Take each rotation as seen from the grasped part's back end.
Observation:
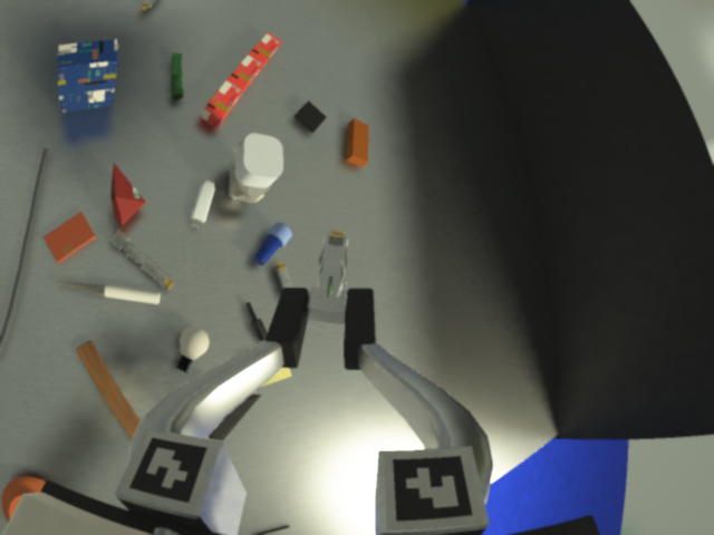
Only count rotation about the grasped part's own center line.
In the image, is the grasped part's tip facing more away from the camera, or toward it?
Away
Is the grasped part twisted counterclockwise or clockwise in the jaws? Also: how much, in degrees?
9° clockwise
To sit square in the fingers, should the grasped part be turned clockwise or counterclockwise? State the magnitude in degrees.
9° counterclockwise
